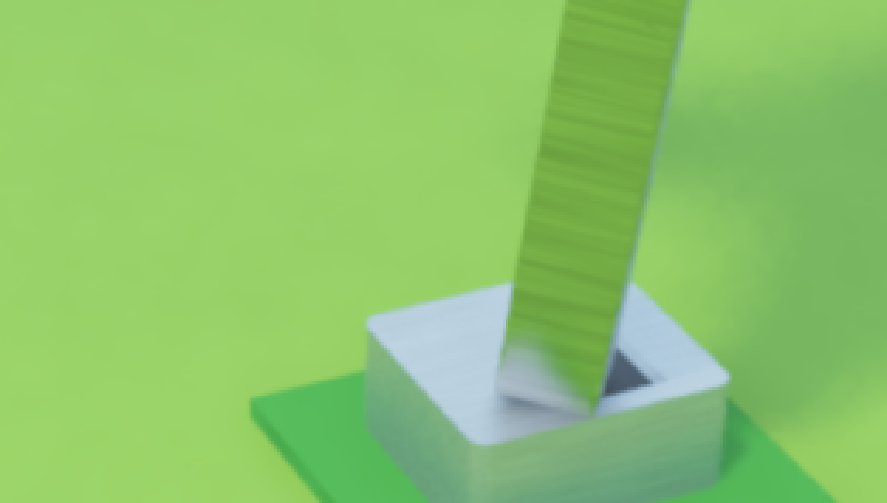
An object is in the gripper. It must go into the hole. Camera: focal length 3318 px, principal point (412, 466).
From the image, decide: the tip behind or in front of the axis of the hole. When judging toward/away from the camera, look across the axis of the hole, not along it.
In front

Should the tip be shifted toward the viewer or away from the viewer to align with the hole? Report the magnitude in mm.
Away, 7 mm

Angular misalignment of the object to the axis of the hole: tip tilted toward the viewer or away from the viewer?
Away

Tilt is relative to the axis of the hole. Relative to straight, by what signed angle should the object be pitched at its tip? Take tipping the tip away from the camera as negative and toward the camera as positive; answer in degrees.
+8°

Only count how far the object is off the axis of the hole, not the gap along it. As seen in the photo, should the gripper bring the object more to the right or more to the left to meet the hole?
It should bring it more to the right.

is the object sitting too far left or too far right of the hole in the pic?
too far left

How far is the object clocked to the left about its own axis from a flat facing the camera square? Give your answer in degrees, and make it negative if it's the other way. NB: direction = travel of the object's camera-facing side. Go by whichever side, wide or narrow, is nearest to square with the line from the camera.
4

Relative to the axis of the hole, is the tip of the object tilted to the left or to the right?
Left

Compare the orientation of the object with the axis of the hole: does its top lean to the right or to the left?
Right
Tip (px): (554, 371)
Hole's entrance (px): (582, 364)
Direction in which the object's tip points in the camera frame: [-0.12, 0.73, 0.68]
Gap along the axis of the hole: 3 mm
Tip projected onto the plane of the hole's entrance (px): (553, 383)
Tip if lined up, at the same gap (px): (583, 352)
